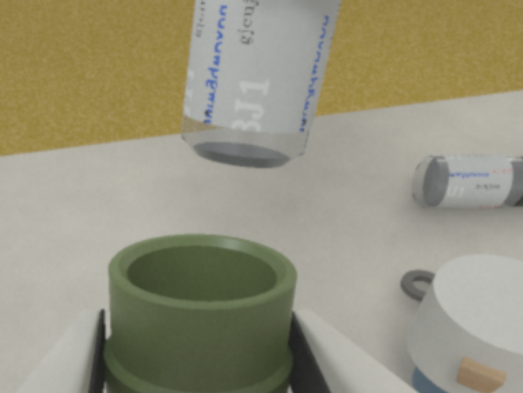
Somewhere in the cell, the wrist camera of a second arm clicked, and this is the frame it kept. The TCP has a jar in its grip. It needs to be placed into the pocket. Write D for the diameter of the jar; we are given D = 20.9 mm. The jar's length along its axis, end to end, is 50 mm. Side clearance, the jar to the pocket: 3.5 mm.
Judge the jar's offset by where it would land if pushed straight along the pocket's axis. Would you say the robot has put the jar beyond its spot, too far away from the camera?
Yes
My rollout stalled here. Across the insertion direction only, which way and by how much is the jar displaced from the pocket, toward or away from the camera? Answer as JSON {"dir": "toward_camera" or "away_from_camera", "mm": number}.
{"dir": "away_from_camera", "mm": 1.6}
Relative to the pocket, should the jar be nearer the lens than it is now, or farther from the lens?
Nearer
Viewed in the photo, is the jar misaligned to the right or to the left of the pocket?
Right
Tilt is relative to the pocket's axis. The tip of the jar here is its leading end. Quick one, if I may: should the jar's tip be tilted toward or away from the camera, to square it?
Toward
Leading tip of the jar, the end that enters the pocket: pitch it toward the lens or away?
Toward the lens
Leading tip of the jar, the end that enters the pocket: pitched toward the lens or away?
Away
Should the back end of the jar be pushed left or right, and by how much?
Left, 5°
